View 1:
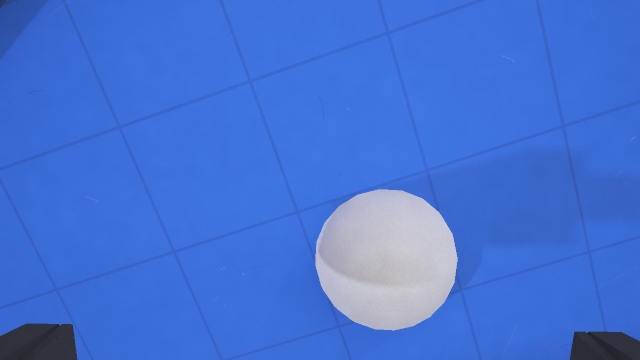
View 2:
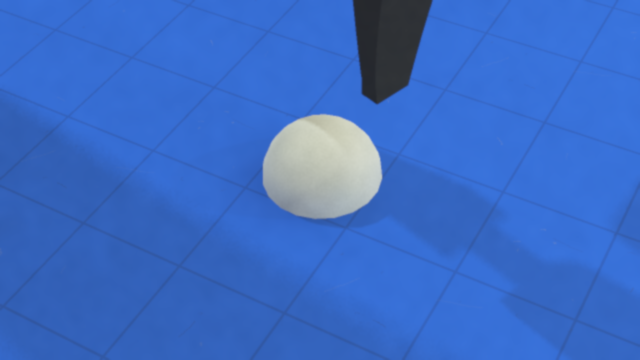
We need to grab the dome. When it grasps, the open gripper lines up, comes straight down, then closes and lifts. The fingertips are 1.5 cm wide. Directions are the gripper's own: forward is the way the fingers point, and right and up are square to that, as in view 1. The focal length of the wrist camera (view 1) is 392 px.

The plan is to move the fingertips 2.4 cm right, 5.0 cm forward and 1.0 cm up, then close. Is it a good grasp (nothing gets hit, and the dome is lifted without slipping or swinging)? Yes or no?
No

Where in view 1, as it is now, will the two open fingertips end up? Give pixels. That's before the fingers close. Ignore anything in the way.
[236, 232] and [551, 236]
